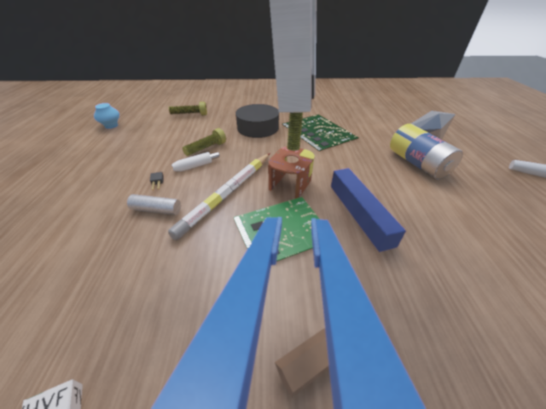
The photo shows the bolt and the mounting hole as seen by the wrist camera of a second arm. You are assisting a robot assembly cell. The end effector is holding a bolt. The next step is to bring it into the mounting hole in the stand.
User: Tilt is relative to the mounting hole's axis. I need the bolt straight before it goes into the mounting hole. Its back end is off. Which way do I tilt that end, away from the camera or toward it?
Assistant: Toward the camera.
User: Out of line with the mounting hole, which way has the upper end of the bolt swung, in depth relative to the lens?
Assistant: Away from the lens
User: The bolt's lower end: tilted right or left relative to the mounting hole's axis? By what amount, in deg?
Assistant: 1.1° left
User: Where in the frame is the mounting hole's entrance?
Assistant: [291, 157]
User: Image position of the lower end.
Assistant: [293, 148]
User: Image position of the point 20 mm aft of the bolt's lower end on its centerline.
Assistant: [295, 125]
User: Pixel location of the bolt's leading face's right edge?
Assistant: [299, 149]
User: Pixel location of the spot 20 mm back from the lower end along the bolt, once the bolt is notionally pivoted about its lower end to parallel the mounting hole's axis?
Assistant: [294, 127]
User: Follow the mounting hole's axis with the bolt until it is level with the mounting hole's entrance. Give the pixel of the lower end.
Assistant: [292, 157]
